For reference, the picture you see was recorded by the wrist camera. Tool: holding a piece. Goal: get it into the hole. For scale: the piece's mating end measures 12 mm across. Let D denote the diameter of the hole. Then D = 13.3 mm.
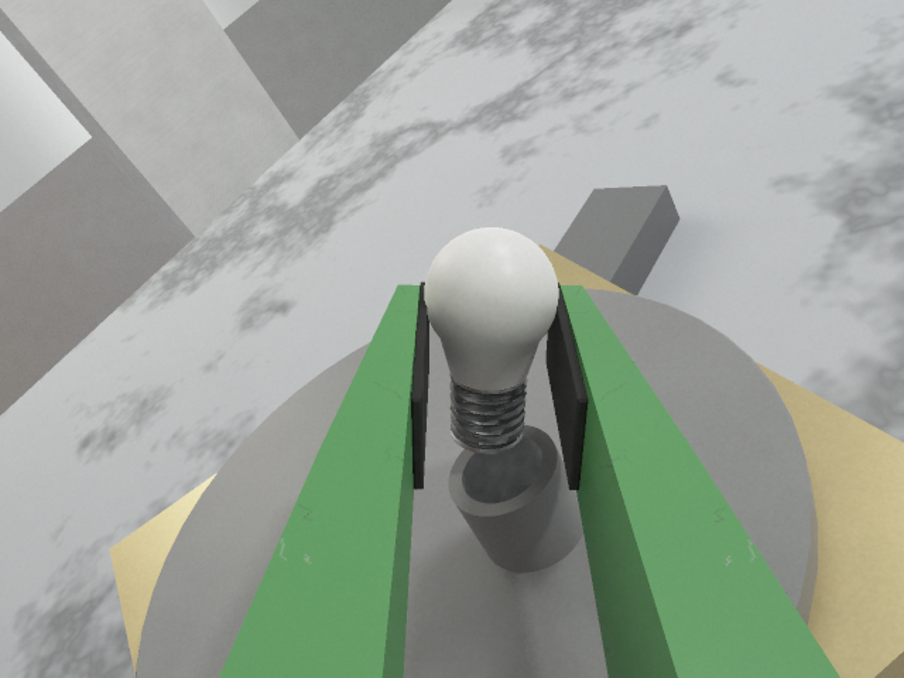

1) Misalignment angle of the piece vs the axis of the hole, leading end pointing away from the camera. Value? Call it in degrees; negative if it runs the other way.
-1

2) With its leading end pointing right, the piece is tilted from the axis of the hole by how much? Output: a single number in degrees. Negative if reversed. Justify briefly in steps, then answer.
Leading end at (487, 433)
30 mm back along its center line: (492, 260)
If it were straight, that would be at (406, 290)
The difference has a component of 89.7 px right
At about 7.16 px/mm, that's 89.7 / 7.16 = 12.5 mm
Its rear end leans asin(12.5 / 30) = 25° that way, so its leading end points left
Final answer: -25

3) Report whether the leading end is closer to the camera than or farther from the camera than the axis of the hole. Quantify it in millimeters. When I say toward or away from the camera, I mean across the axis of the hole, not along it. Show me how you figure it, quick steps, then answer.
Leading end at (487, 433), hole at (501, 468)
Gap along the axis ≈ 2.4 mm
Pushed straight in, it lands at (492, 443)
Its miss has a component of 26.5 px farther from the camera
Scale that way ≈ 4.38 px/mm
Offset = 26.5 / 4.38 = 6.1 mm
Final answer: Farther, 6.1 mm
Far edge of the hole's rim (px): (487, 443)
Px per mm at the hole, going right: 6.5
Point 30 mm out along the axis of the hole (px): (420, 326)
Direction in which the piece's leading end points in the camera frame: [0.00, 0.87, 0.50]
